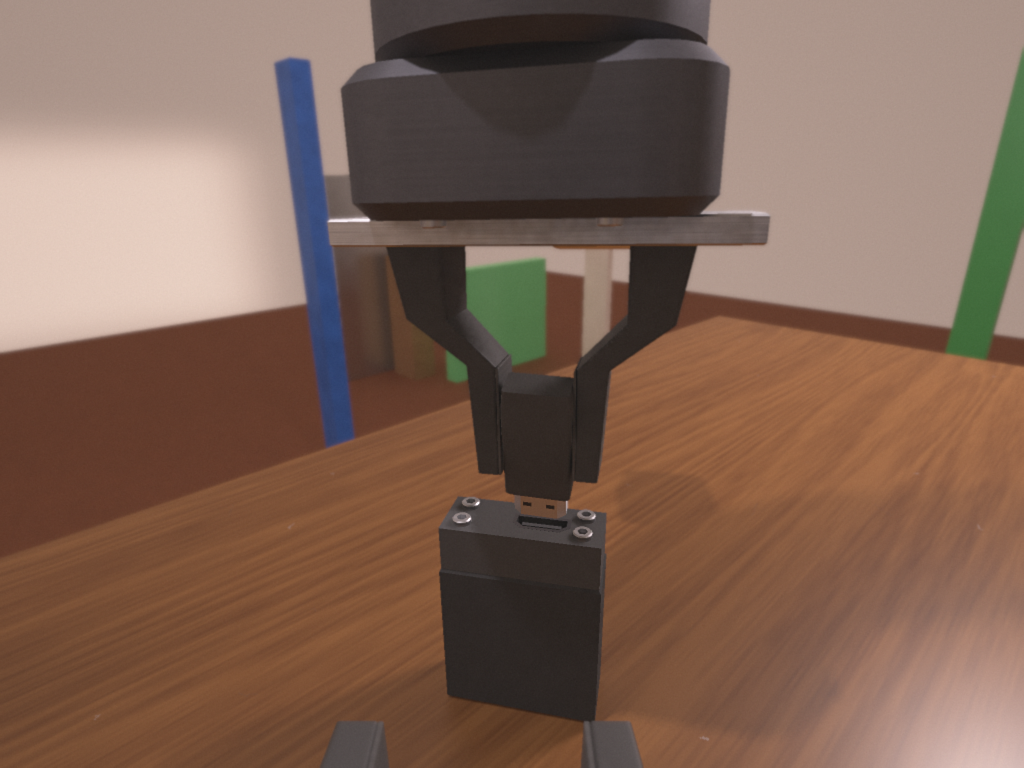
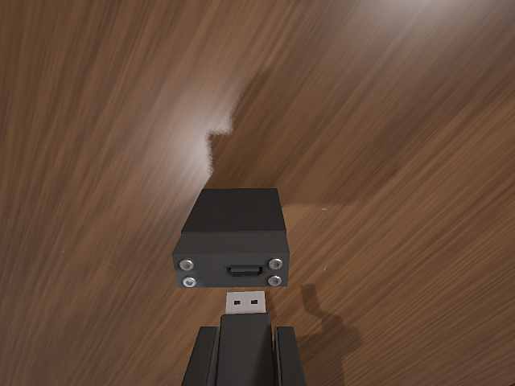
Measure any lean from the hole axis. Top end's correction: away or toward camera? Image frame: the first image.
away
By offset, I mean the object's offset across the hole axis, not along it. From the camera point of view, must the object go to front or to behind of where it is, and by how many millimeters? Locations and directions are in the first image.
To behind, 4.6 mm
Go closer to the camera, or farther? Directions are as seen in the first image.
Farther.
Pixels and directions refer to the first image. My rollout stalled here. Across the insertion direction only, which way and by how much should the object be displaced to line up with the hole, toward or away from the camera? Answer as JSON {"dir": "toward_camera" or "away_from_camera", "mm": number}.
{"dir": "away_from_camera", "mm": 4.6}
